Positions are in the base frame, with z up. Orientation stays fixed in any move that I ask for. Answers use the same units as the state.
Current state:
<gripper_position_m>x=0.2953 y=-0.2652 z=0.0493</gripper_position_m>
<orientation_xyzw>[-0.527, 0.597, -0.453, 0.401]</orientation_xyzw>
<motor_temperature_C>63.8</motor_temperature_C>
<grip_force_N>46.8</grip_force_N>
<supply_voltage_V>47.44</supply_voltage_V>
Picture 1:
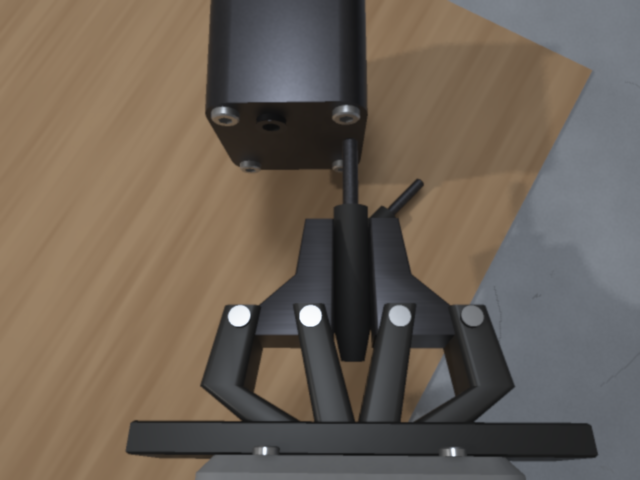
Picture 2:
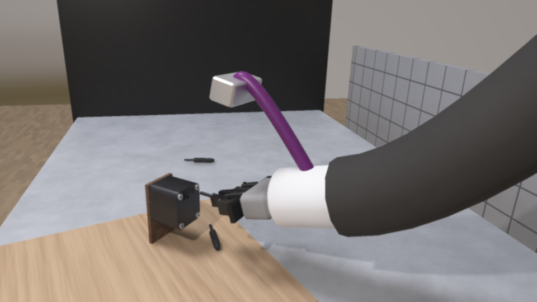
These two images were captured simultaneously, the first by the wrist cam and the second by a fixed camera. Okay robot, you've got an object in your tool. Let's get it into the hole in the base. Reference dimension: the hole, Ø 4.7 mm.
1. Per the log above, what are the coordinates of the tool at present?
x=0.2953 y=-0.2652 z=0.0493
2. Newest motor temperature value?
63.8 C
